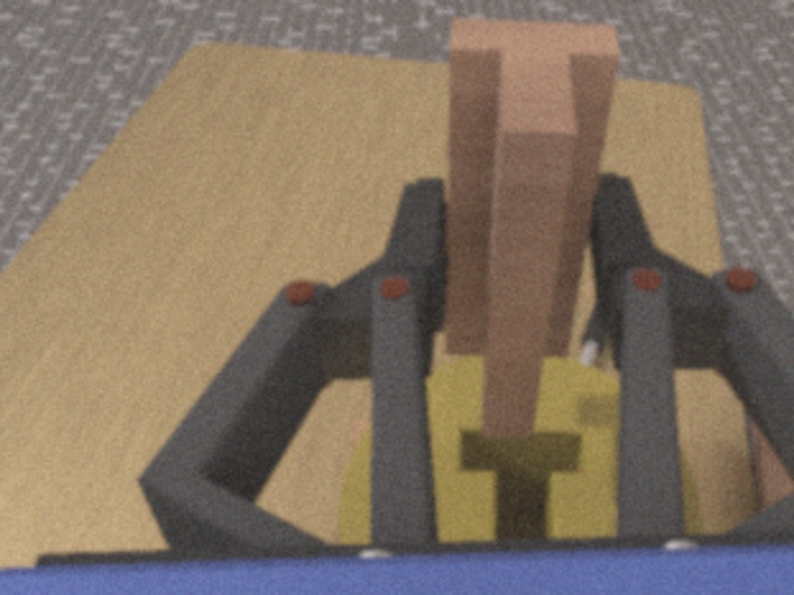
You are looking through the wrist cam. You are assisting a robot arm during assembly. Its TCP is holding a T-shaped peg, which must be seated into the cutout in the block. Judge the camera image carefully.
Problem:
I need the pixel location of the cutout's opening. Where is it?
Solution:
[524, 486]

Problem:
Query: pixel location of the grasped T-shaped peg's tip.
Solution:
[506, 378]

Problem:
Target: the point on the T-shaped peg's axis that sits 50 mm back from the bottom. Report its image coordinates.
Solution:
[521, 223]

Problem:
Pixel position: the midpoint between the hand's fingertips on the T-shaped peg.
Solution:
[518, 209]

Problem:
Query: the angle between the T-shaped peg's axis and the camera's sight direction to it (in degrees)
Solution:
32°

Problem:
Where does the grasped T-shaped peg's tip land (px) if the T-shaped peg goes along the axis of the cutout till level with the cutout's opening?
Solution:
[502, 462]

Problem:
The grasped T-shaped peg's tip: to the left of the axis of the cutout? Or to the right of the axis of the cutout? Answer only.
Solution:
left

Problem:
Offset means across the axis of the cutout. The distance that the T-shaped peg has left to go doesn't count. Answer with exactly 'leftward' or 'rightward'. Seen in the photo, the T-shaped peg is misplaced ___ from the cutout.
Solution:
leftward

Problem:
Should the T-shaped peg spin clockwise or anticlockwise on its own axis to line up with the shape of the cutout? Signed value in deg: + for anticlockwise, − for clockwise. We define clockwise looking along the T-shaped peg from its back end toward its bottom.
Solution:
0

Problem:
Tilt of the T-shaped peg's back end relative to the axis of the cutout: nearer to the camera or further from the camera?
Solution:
nearer

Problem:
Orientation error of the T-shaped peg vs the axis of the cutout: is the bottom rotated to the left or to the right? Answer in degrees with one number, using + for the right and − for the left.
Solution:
-1

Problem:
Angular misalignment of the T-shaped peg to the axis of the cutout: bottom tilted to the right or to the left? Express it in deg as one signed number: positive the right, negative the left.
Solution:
-1

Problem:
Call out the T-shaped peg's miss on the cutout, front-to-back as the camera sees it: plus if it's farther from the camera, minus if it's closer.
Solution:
+6 mm

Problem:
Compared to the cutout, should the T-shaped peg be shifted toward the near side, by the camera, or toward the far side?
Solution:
Toward the near side, 6 mm.
